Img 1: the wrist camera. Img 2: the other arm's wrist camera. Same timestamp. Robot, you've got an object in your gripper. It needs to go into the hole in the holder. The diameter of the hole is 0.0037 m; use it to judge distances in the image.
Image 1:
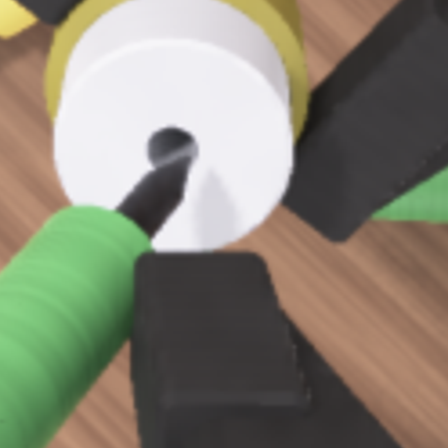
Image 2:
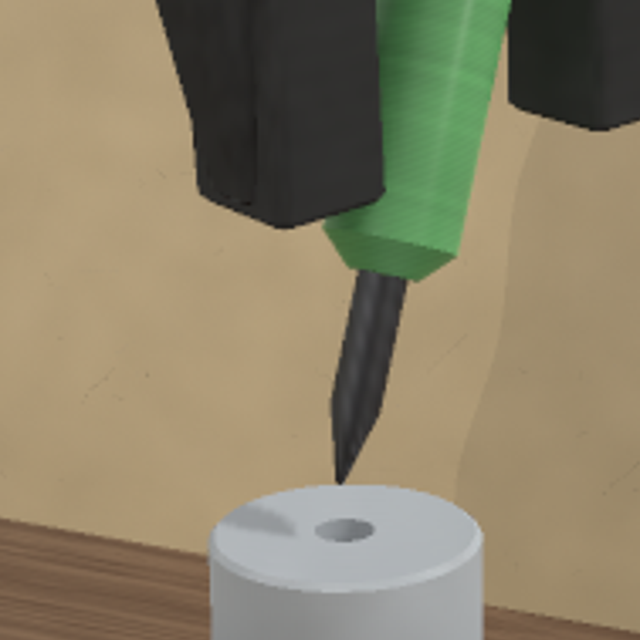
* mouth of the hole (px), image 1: (172, 150)
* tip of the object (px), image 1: (188, 158)
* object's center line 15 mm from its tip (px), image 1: (99, 265)
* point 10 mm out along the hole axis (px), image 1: (168, 213)
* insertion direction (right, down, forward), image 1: [0.12, -0.27, 0.96]
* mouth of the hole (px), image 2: (344, 530)
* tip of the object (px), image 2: (339, 483)
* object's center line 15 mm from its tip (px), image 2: (390, 240)
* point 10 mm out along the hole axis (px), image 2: (340, 374)
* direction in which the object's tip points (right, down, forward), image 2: [-0.20, 0.98, -0.04]
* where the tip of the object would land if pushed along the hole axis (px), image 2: (340, 540)
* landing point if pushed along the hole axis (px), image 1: (189, 137)

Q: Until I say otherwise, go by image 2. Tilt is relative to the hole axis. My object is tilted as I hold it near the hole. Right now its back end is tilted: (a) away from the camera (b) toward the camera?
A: a

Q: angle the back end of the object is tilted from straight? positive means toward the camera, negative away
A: -16°

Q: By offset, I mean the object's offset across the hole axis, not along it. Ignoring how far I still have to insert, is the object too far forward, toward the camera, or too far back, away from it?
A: It's too far forward.

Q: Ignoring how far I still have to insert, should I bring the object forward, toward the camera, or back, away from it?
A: I should bring it back.
